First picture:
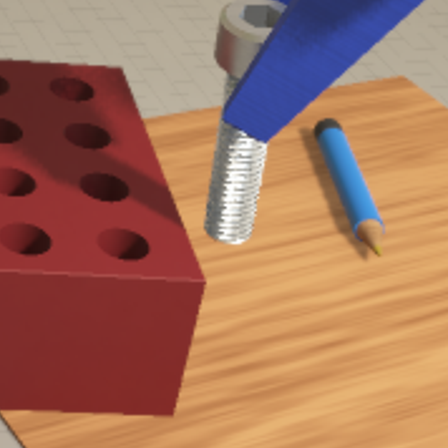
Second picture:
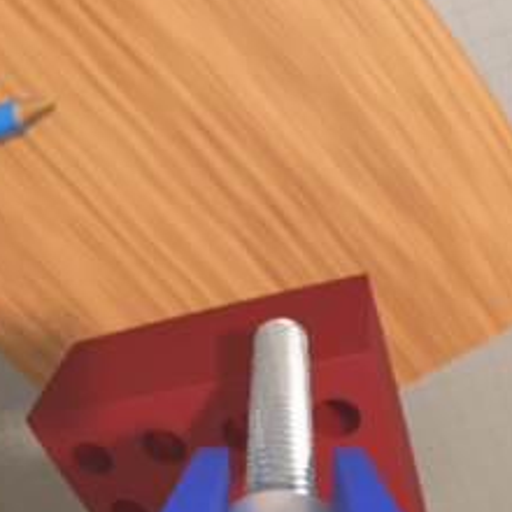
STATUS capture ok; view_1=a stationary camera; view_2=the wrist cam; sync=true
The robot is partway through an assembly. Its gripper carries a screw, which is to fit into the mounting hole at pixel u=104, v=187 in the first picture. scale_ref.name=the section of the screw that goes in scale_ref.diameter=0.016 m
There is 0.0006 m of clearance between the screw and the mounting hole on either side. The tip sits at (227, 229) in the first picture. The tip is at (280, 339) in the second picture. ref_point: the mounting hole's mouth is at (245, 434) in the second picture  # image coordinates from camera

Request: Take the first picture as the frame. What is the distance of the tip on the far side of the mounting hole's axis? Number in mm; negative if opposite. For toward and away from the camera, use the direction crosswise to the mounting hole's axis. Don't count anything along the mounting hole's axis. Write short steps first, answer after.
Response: The first picture: tip at (227, 229), mounting hole at (104, 187)
The second picture: tip at (280, 339), mounting hole at (245, 434)
Let g be the gap along the axis, d the offset away from the first picture's camera, and s the offset to the right in the first picture
s ≈ 41.7 mm
In the first picture it looks -4.6 mm out along the axis: 0.85 g + 0.53 d - 0.02 s = -4.6
In the second picture it looks 3.9 mm across the axis (right is positive): -0.99 d - 0.17 s = 3.9
Solving: g = 2.5 mm, d = -11.1 mm
Final answer: -11.1
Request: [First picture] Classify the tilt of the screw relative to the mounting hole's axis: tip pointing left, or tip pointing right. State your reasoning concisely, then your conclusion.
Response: Tip at (227, 229)
50 mm back along its center line: (248, 103)
If it were straight, that would be at (260, 96)
The difference has a component of 11.0 px left
At about 3.32 px/mm, that's 11.0 / 3.32 = 3.3 mm
Its tail end leans asin(3.3 / 50) = 4° that way, so its tip points right
Final answer: Right
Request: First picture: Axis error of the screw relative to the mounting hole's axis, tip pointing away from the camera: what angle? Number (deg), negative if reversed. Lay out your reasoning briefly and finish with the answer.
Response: If it were straight, the screw would be seen about 57° from end-on
It's seen about 51° from end-on
Its tail end leans 57 - 51 = 6° toward the camera, so its tip points away from the camera
Final answer: 6
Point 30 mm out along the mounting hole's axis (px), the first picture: (120, 110)
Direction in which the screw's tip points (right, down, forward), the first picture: [-0.03, 0.86, 0.50]
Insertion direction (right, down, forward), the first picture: [-0.12, 0.90, 0.43]
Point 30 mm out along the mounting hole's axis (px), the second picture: (230, 499)
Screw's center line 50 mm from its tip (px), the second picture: (280, 468)
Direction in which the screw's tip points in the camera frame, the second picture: [-0.03, -0.65, 0.76]
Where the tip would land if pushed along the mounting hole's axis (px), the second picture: (281, 334)
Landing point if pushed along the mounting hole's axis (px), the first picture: (225, 236)
